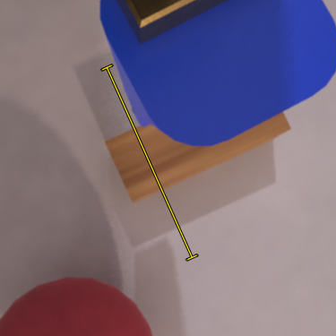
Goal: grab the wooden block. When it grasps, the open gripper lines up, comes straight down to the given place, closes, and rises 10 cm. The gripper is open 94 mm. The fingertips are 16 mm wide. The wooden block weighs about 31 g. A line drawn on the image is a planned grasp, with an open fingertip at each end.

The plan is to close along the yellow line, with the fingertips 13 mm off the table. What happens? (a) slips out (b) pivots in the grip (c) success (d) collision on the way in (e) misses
c
